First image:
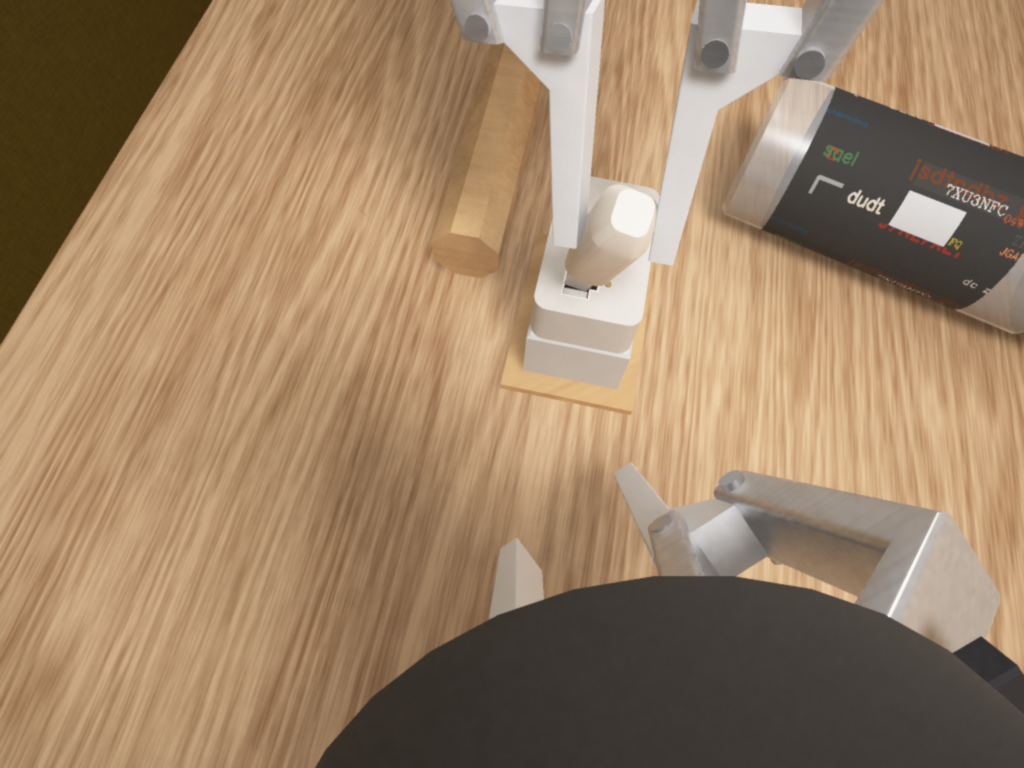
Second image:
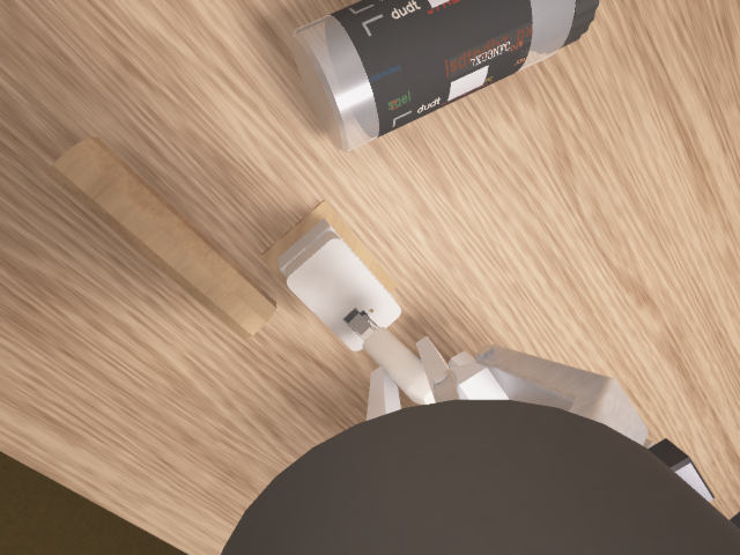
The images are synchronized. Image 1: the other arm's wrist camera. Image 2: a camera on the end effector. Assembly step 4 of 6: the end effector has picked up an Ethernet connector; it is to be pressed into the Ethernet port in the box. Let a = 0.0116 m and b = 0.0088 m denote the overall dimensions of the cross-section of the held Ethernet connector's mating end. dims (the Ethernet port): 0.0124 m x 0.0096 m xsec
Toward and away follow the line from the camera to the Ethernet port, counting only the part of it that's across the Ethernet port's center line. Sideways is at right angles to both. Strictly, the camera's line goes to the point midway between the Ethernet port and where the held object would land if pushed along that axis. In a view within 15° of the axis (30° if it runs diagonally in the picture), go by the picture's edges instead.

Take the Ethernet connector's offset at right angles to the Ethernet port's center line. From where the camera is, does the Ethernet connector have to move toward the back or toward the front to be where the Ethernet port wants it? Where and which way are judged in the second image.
back

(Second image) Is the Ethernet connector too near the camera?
Yes

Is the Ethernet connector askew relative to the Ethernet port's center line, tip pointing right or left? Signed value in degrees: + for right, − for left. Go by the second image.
-13

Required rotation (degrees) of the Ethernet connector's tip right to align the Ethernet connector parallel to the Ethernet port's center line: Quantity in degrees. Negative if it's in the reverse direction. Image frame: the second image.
13

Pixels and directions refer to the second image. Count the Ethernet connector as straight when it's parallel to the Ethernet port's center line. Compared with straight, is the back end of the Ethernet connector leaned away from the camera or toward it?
Away from the camera

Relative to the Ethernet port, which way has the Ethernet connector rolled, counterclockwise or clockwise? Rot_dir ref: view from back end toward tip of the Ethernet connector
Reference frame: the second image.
clockwise

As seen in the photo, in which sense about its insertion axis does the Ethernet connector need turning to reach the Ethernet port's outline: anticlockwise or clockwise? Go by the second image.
anticlockwise

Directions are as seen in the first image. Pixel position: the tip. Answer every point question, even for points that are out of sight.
(580, 268)

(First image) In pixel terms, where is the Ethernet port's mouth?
(578, 278)

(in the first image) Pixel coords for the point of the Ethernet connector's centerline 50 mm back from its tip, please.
(629, 216)

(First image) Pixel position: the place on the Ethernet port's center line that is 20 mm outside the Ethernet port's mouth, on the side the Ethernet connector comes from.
(588, 235)

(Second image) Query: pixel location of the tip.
(358, 324)

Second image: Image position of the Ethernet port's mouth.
(357, 322)

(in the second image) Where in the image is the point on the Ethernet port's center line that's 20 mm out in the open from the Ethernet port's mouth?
(367, 341)

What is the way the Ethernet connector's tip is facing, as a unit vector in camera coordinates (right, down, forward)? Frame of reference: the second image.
[-0.56, -0.43, 0.71]

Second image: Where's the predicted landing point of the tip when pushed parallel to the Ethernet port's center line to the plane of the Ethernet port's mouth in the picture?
(356, 321)

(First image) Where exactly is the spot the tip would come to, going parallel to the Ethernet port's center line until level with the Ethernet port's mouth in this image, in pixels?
(579, 276)

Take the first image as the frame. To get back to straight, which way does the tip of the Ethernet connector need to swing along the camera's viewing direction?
Toward the camera

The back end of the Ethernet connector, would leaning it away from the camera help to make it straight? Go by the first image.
Yes

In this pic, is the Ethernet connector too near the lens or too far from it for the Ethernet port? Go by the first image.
Too far
